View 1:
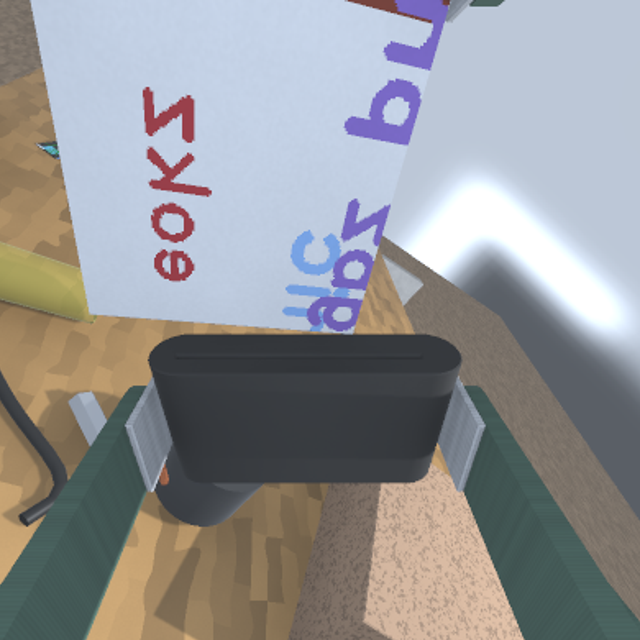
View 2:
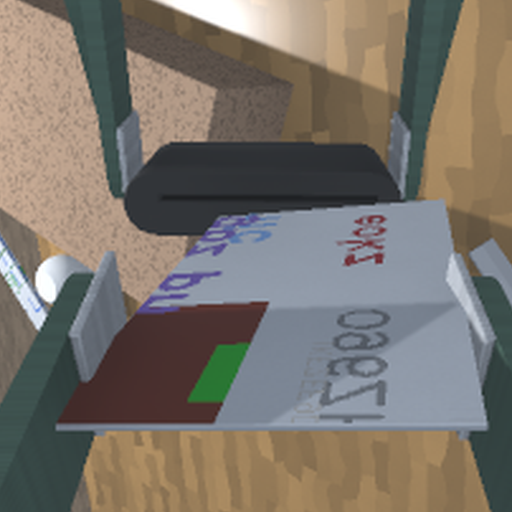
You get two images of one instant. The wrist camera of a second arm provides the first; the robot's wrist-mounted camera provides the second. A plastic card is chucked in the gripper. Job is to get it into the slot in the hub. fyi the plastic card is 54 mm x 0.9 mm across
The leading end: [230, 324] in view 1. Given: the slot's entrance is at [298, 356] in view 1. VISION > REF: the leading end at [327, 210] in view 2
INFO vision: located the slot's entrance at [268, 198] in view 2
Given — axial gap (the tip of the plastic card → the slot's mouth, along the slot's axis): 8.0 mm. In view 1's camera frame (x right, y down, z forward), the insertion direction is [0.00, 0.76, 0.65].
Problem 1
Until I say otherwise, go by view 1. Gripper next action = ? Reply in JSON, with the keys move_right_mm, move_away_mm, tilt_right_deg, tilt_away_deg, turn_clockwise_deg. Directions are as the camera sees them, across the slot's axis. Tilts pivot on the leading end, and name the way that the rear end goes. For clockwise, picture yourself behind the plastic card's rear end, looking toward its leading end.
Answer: {"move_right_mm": 14.1, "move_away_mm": -2.0, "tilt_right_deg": -10, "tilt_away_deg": 1, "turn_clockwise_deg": 8}
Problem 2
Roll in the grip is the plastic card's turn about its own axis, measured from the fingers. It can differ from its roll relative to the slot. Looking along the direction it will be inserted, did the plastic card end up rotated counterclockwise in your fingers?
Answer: Yes
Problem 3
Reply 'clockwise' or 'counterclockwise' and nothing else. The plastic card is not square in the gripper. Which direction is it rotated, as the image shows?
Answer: counterclockwise
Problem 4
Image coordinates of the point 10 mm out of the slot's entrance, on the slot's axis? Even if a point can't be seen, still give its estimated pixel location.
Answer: [298, 316]
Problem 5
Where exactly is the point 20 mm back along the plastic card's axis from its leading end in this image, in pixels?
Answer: [236, 228]
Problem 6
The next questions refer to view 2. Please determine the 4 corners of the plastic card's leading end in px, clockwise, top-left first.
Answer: [224, 216], [438, 199], [438, 203], [225, 219]
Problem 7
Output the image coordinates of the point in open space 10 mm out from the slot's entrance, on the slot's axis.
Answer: [267, 210]
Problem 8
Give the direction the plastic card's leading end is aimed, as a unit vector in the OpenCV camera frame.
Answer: [0.18, -0.41, 0.89]
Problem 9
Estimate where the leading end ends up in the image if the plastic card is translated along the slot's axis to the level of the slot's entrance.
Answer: [325, 200]
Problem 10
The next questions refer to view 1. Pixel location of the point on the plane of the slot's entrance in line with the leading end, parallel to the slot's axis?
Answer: [234, 355]
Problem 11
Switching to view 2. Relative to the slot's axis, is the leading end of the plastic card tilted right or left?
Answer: right
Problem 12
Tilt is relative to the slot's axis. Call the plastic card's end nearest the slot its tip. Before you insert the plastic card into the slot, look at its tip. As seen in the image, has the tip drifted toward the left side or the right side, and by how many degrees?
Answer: The right side, 10 degrees
